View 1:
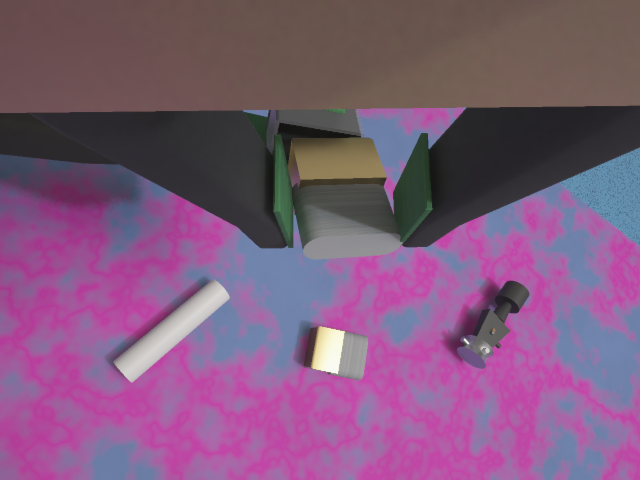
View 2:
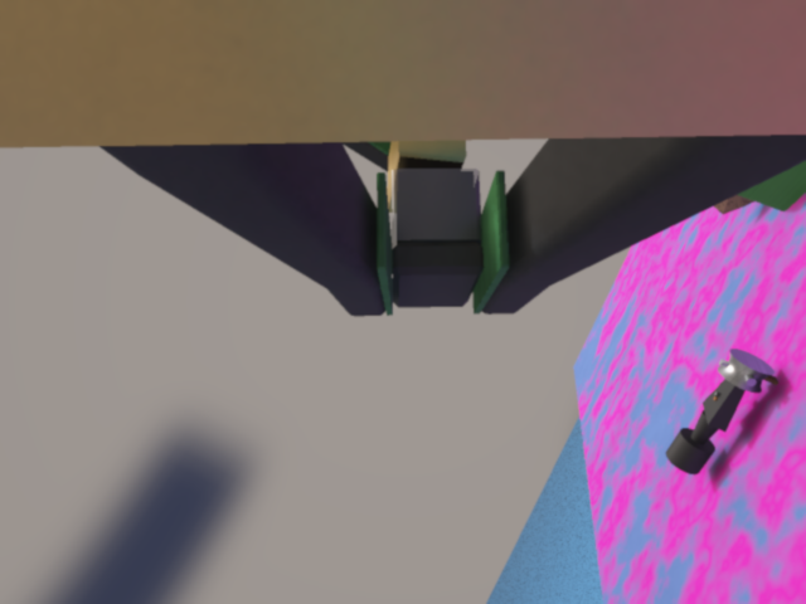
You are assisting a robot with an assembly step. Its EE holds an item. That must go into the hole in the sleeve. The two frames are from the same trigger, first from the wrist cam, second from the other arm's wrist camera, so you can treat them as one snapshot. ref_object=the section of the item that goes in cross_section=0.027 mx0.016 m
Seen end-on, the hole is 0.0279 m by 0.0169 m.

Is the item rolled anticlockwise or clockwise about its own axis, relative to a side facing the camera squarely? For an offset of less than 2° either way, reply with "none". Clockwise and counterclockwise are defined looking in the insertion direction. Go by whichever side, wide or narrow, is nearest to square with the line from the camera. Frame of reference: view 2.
Anticlockwise

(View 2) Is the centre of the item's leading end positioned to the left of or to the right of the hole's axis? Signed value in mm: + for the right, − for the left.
-2.0

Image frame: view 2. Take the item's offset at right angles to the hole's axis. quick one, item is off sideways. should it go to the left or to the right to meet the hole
to the right

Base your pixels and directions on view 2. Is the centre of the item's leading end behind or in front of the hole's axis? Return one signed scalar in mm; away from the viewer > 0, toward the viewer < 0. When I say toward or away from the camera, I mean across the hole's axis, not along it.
3.6

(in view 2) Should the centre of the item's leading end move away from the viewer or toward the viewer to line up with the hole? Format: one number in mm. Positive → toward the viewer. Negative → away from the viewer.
3.6

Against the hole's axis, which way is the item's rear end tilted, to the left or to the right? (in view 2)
Right

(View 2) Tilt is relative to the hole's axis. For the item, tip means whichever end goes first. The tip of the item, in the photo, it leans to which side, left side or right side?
left

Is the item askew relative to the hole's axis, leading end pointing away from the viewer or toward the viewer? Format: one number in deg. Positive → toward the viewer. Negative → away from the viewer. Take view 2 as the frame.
6.9

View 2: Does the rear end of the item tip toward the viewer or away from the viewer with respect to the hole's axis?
Away

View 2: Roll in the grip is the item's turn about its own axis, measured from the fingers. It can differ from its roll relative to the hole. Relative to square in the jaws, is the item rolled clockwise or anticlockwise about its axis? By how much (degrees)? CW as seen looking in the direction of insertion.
Clockwise, 9.8°

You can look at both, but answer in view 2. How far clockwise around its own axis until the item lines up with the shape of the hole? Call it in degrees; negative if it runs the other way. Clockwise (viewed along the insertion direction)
6.3

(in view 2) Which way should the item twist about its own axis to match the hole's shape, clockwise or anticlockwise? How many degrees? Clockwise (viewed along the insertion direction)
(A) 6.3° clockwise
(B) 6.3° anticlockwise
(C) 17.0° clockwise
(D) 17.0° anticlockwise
A
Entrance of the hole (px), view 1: (314, 149)
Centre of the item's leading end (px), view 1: (328, 155)
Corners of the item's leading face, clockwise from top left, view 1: (292, 137), (369, 137), (359, 170), (288, 172)
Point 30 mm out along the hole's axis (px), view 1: (322, 213)
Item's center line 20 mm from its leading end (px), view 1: (340, 199)
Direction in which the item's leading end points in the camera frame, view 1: [-0.19, -0.80, 0.58]
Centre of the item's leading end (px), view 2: (423, 189)
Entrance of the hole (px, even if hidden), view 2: (431, 198)
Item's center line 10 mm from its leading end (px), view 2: (423, 156)
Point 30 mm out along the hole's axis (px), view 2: (428, 91)
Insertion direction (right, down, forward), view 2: [0.01, 0.97, -0.26]
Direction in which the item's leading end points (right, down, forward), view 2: [-0.03, 0.93, -0.37]
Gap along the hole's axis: 4.3 mm
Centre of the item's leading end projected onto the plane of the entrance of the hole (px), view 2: (423, 204)
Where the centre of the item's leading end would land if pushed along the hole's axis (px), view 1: (326, 147)
